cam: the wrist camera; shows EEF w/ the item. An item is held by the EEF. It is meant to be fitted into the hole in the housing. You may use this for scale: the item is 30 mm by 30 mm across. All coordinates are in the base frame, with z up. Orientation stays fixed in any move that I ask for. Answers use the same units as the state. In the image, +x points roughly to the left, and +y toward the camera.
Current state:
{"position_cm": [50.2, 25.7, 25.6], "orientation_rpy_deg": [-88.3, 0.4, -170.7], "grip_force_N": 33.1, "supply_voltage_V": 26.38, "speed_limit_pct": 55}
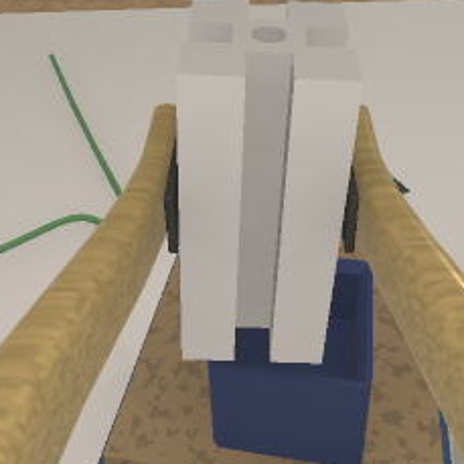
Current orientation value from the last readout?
[-88.3, 0.4, -170.7]
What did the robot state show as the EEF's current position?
[50.2, 25.7, 25.6]
